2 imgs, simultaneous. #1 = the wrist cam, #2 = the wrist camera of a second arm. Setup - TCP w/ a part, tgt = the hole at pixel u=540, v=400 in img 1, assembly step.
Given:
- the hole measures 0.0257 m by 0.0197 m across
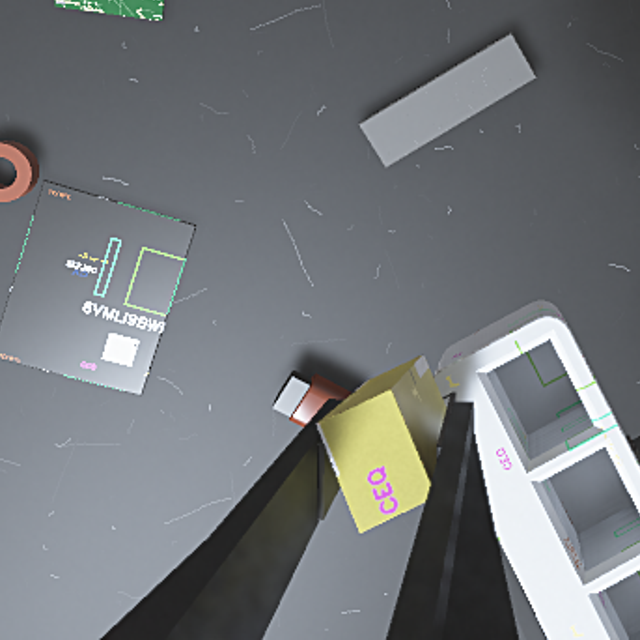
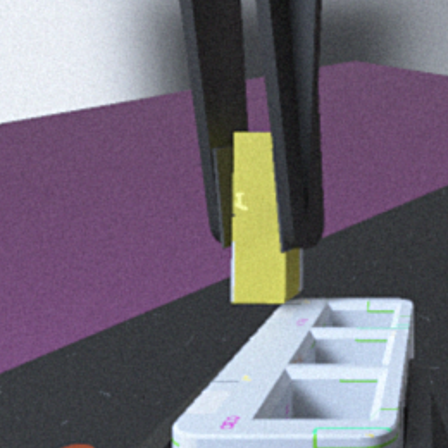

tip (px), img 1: (412, 407)
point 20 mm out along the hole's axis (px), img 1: (544, 420)
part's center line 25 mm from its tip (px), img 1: (397, 428)
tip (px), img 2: (268, 296)
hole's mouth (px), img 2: (359, 313)
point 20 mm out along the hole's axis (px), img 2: (359, 246)
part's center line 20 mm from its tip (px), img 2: (269, 233)
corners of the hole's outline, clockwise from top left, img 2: (332, 303), (395, 303), (389, 325), (319, 325)
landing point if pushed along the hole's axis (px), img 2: (268, 302)
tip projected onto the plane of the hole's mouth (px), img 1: (413, 405)
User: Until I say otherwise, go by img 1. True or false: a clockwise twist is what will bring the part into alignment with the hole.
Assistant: False
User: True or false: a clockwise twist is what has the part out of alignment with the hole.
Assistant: True
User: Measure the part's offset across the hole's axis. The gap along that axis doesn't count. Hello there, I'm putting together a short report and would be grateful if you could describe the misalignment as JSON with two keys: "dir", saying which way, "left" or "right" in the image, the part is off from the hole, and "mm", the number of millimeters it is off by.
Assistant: {"dir": "left", "mm": 34.0}
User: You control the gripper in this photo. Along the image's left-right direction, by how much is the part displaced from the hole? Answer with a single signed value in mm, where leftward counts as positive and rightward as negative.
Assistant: +34.0 mm
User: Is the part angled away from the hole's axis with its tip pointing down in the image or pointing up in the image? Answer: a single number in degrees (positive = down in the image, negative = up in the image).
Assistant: 2
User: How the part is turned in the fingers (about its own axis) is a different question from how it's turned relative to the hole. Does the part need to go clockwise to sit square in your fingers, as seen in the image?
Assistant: Yes
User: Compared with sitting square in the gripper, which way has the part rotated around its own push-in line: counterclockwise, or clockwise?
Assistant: It has rotated counterclockwise, by 25 degrees.
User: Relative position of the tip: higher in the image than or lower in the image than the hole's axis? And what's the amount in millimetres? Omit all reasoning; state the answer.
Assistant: lower, 1.2 mm
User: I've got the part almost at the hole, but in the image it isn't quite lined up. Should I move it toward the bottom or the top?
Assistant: top
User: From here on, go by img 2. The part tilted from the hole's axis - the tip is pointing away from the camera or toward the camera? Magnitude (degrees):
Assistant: toward, 3°
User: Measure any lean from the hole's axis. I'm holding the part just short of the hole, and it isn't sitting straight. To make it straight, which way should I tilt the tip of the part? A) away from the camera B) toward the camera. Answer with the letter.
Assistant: A
